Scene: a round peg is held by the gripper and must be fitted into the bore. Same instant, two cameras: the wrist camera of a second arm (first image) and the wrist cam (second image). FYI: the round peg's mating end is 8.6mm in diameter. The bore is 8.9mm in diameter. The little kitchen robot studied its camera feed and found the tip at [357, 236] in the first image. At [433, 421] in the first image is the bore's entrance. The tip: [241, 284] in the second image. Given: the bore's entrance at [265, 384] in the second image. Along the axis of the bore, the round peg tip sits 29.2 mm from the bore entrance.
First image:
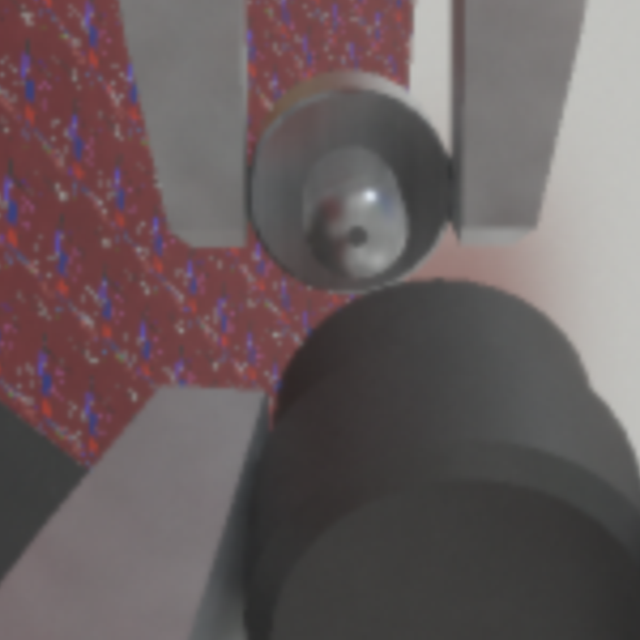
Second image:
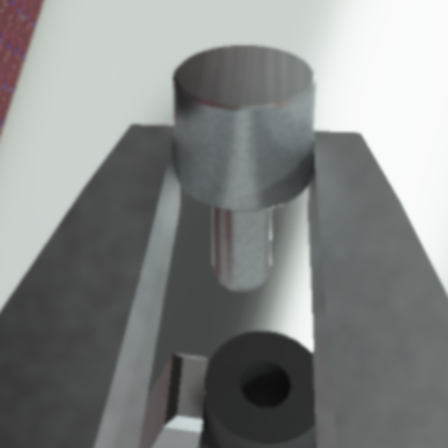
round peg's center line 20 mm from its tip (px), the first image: [350, 194]
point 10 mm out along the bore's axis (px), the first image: [423, 350]
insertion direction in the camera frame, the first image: [0.00, 0.49, -0.87]
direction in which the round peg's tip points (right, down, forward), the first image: [0.00, 0.27, -0.96]
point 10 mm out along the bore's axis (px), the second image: [266, 353]
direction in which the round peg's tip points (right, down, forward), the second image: [0.04, 0.88, 0.47]
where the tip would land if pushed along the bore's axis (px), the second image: [241, 382]
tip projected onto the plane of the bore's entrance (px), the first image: [371, 421]
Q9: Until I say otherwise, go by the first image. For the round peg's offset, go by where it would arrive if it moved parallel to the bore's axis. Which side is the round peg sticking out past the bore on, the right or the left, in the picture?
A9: left
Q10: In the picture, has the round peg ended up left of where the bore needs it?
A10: Yes
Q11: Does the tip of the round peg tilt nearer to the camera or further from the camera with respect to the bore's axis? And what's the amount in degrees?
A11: 14 degrees nearer
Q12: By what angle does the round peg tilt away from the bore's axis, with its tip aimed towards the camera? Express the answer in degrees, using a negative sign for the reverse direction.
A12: 14
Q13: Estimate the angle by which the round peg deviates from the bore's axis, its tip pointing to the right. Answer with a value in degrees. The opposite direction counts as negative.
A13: 1
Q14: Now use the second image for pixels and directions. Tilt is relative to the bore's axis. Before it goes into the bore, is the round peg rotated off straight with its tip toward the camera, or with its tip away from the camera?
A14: It's rotated with its tip toward the camera.
